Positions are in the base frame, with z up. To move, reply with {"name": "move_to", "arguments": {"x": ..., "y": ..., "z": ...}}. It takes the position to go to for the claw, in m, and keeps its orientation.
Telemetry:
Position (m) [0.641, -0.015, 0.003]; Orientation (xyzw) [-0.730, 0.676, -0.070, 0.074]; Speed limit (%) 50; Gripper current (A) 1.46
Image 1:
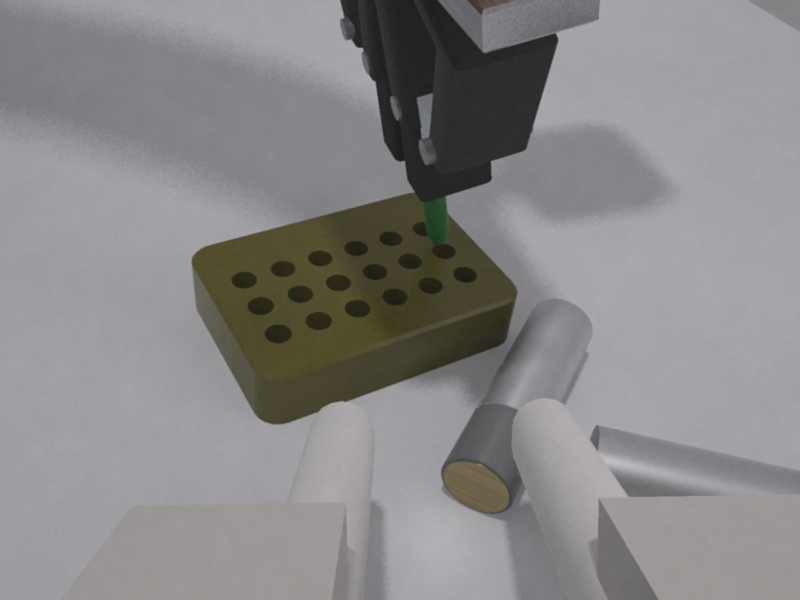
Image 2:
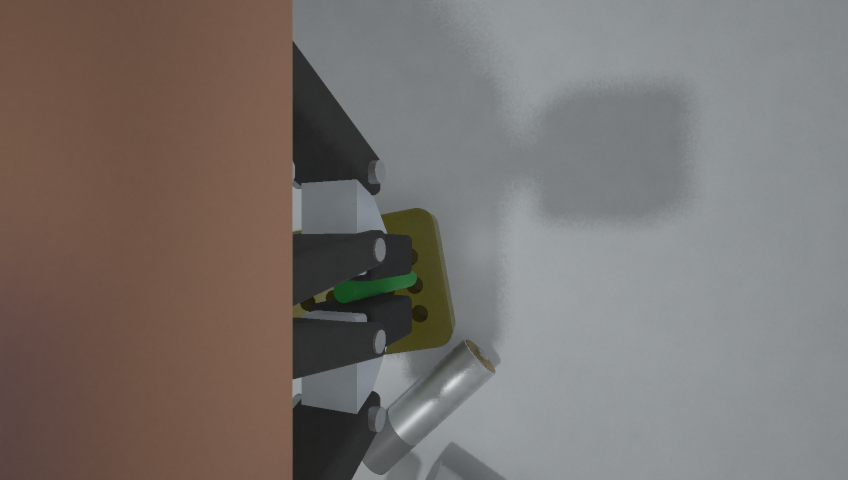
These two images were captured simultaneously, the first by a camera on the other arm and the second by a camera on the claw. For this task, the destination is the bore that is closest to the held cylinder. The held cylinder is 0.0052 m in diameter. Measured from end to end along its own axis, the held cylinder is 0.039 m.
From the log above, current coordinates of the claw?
[0.641, -0.015, 0.003]
